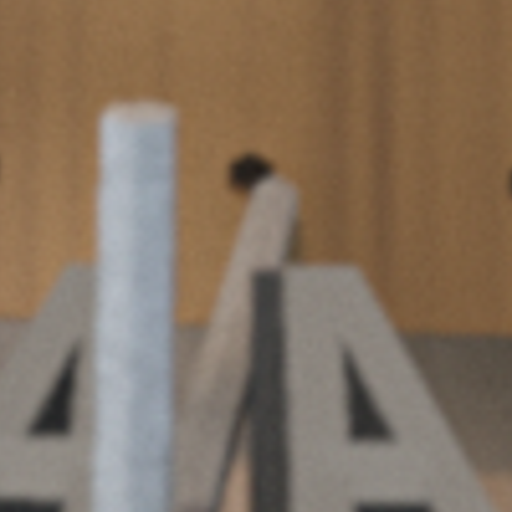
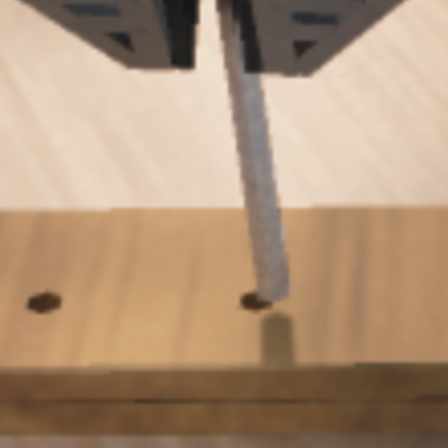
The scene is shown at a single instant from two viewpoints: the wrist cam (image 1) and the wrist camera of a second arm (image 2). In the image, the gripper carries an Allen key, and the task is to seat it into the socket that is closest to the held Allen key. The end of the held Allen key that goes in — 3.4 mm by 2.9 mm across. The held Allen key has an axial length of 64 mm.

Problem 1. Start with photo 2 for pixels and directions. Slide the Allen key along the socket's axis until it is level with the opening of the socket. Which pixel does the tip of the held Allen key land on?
(275, 306)
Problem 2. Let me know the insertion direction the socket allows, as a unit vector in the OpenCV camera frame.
[0.03, 0.88, 0.48]
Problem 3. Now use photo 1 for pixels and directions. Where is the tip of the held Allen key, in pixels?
(275, 199)
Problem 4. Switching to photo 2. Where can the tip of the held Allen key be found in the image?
(274, 294)
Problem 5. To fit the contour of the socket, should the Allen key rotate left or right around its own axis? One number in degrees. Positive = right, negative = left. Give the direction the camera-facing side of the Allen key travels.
0
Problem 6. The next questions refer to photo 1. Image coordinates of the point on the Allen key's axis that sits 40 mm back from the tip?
(202, 449)
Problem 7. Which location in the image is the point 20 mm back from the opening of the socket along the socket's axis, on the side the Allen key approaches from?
(237, 284)
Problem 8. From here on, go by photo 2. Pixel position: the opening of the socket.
(257, 300)
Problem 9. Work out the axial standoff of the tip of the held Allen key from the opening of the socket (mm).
1.4 mm
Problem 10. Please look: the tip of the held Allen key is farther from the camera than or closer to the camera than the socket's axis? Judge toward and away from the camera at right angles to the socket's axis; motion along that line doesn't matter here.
Closer
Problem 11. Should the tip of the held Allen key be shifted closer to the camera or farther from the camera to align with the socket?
Farther
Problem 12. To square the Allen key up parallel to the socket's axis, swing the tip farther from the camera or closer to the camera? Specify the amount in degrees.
Farther, 2°
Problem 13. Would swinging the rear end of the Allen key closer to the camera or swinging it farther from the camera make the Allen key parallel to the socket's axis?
Closer
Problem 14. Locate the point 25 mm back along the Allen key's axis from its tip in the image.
(241, 58)
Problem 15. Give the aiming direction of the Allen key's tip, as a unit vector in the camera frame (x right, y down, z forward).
[0.09, 0.88, 0.46]
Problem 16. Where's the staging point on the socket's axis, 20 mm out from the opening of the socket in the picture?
(243, 117)
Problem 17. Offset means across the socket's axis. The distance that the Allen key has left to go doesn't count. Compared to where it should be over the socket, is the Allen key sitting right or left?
right
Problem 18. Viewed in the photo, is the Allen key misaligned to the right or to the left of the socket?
Right
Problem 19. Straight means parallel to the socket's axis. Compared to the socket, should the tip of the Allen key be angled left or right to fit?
Left.
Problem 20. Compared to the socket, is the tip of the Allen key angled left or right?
Right.
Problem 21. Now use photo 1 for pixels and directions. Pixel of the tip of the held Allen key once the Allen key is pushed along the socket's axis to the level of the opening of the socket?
(276, 192)
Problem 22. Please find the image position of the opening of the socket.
(250, 177)
